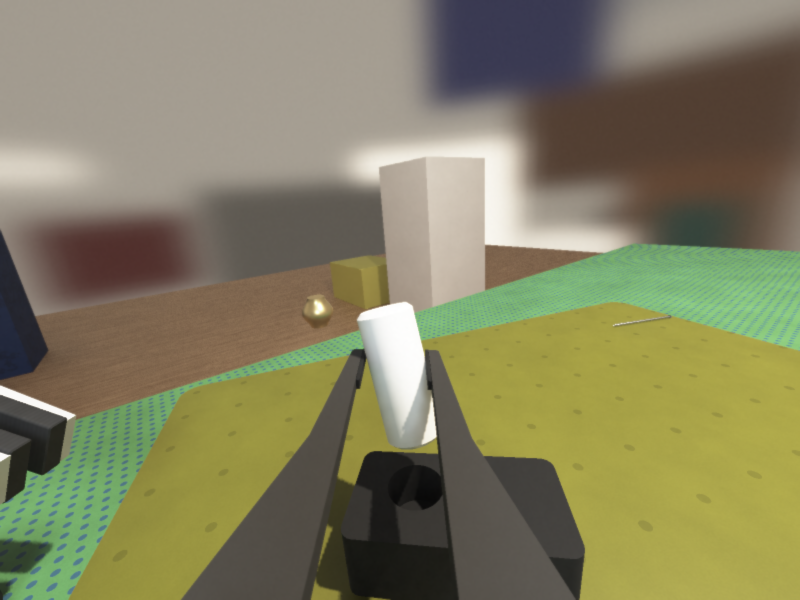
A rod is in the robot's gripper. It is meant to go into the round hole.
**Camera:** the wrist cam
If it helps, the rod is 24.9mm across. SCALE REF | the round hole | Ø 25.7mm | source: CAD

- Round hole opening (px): [415, 486]
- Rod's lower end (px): [415, 436]
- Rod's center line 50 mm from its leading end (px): [388, 329]
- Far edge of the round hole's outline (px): [414, 465]
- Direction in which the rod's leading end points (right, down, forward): [0.24, 0.97, 0.07]
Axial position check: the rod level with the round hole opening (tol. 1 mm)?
No
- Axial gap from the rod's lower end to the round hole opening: 23 mm
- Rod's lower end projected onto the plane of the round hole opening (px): [418, 478]
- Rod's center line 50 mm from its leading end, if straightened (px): [408, 333]
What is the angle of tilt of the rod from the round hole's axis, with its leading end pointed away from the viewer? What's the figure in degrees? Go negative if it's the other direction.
-12
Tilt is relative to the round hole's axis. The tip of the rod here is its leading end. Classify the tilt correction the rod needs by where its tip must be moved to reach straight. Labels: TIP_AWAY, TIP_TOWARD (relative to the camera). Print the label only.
TIP_AWAY
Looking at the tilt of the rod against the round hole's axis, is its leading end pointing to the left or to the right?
Right
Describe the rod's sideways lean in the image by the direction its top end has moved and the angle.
Left, 10°
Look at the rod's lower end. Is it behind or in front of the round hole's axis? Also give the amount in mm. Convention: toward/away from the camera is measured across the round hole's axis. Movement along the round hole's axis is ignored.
Behind, 4 mm
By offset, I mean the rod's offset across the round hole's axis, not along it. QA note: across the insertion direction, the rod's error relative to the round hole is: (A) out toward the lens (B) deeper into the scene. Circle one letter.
B
